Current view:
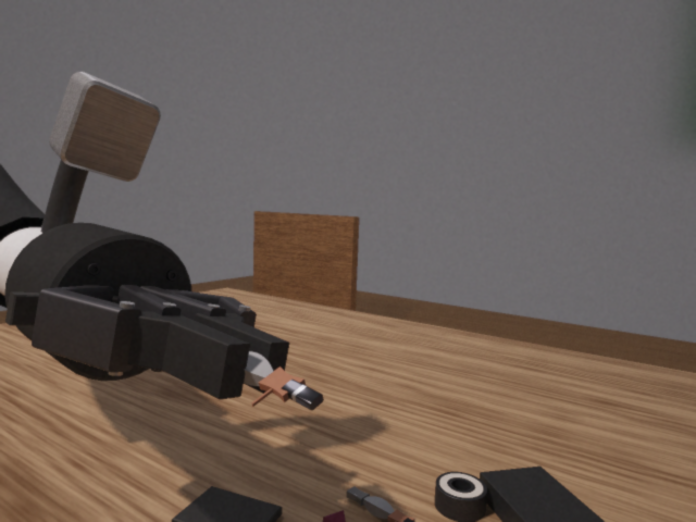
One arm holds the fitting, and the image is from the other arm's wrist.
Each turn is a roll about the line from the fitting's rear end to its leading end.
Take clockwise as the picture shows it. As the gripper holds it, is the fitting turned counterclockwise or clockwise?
Counterclockwise

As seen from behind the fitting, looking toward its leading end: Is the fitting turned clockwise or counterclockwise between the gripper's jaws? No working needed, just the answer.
Clockwise
